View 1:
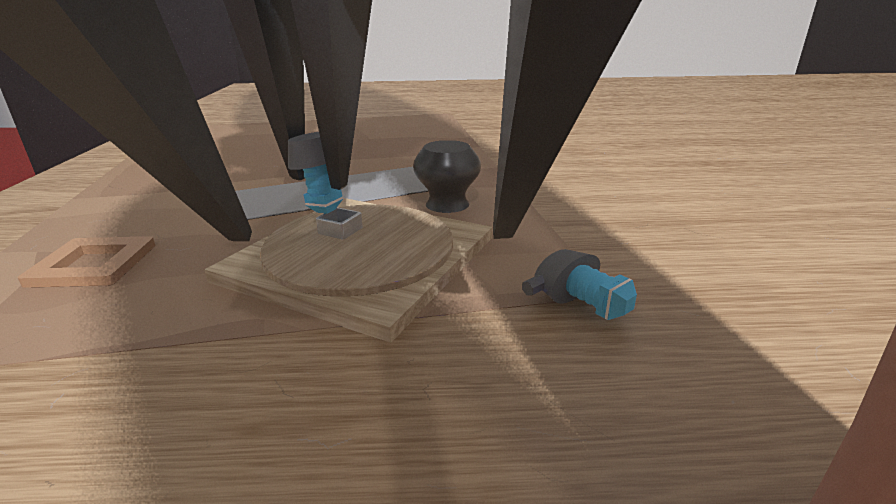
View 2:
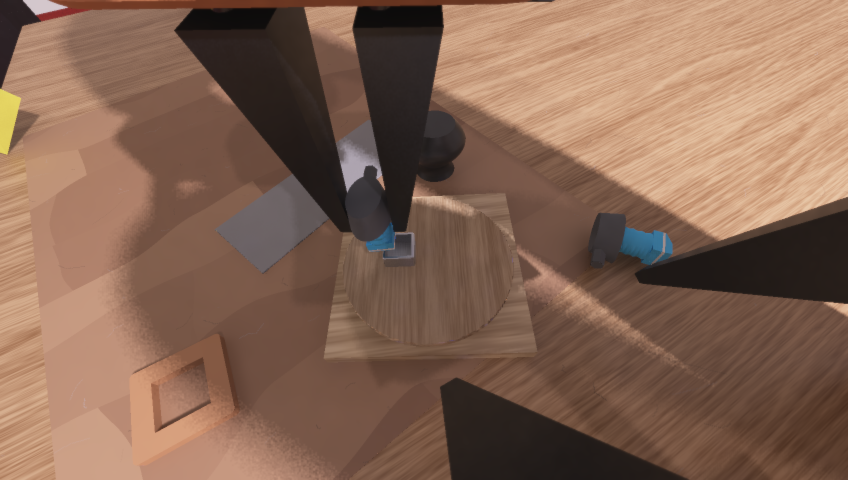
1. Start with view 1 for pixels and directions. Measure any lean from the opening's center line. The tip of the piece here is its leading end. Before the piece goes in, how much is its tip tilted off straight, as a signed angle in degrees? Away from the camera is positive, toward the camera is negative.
-5°
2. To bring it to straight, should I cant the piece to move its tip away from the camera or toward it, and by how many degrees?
Tip away from the camera, 5°
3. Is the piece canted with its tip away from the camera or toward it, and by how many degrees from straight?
Tip toward the camera, 5°
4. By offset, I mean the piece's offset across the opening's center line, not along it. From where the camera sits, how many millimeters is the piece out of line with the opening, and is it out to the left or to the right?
6 mm, to the left
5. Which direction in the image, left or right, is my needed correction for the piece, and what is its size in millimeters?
Right, 6 mm
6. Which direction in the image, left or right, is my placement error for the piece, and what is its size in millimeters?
Left, 6 mm
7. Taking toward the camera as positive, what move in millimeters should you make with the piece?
4 mm
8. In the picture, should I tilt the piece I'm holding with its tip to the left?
Yes
